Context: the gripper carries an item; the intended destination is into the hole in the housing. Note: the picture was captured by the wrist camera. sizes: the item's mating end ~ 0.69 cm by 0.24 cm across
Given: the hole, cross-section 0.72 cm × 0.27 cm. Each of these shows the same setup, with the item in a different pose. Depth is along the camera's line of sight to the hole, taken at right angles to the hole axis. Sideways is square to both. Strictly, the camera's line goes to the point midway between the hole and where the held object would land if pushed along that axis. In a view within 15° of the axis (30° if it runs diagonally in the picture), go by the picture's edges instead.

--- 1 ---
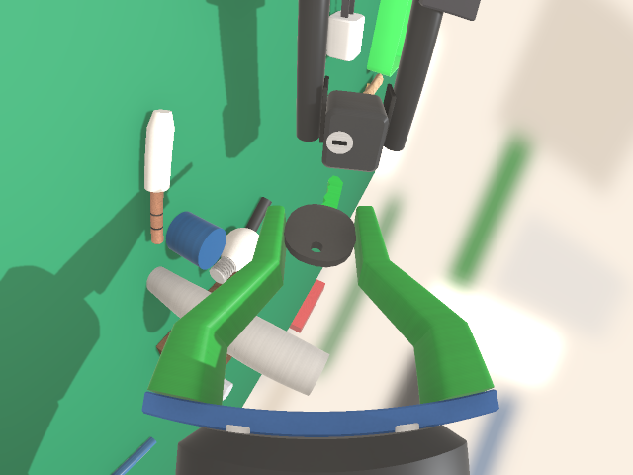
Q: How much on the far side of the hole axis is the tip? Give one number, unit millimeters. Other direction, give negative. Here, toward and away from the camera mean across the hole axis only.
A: 0.3
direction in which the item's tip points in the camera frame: [0.21, -0.75, 0.62]

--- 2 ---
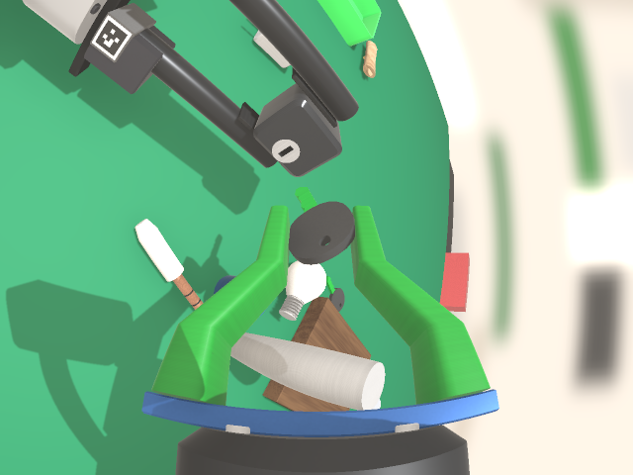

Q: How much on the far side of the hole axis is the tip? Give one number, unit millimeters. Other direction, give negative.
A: 5.2
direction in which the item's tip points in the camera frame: [-0.28, -0.58, 0.76]

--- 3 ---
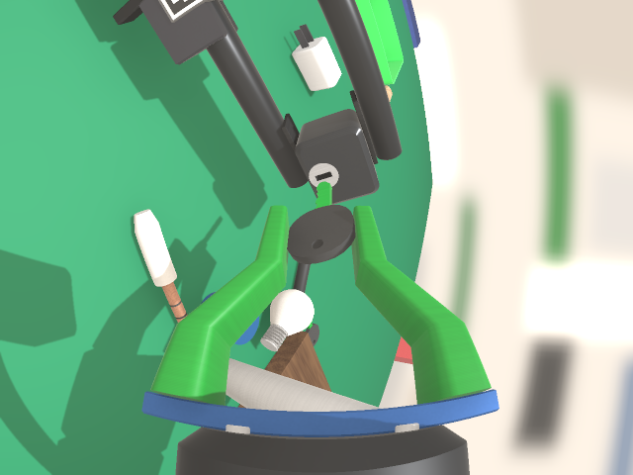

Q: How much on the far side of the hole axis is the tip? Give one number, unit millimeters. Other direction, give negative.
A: -0.1
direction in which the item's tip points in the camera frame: [0.05, -0.68, 0.73]

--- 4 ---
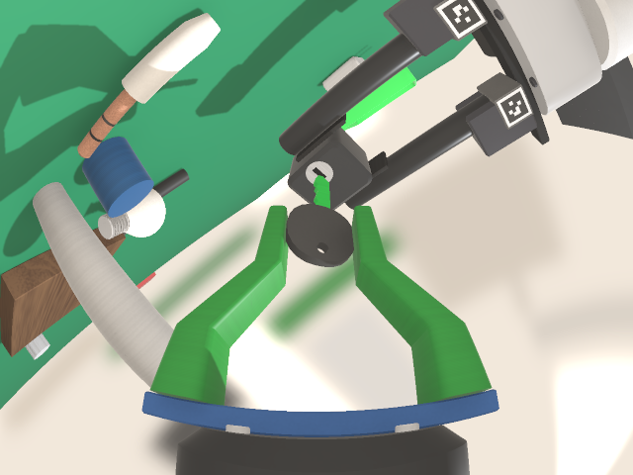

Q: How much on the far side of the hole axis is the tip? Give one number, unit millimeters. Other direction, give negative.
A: -7.3
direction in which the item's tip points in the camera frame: [0.00, -0.76, 0.65]

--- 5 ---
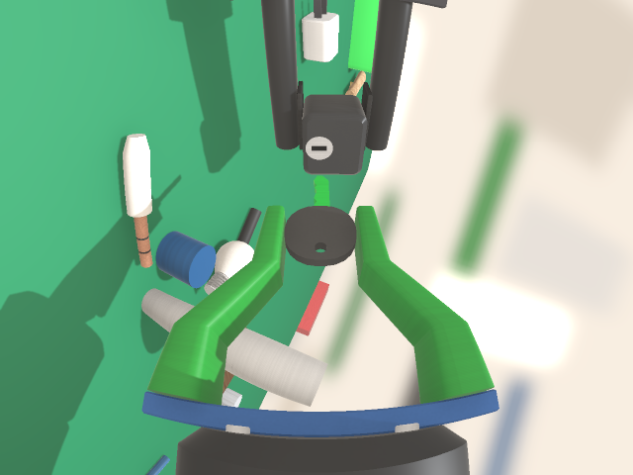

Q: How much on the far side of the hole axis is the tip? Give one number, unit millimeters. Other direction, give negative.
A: 0.0
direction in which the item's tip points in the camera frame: [0.00, -0.76, 0.65]

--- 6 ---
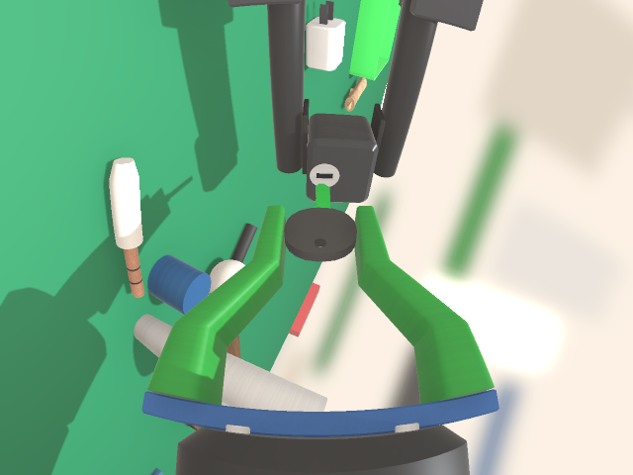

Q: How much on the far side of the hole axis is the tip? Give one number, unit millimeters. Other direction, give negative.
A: -0.1
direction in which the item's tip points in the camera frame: [0.02, -0.65, 0.76]

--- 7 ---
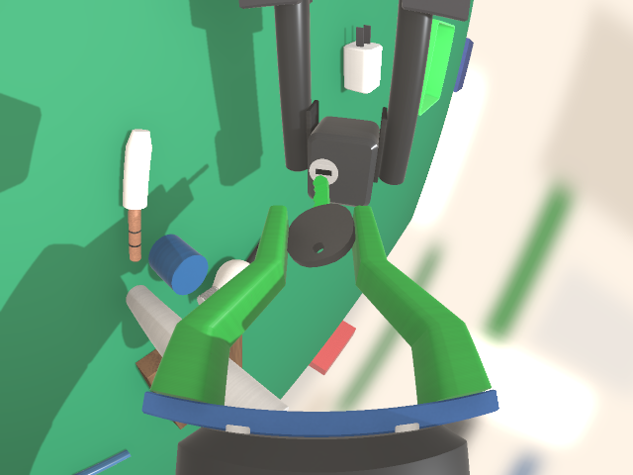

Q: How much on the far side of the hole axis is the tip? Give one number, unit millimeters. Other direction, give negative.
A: -1.6
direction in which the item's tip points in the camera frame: [0.00, -0.76, 0.65]

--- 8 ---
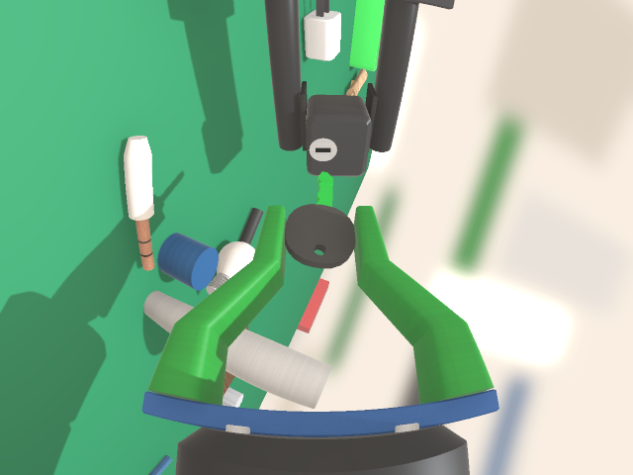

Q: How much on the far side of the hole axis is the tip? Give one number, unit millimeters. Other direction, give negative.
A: -2.1
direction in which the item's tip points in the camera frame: [0.06, -0.81, 0.58]
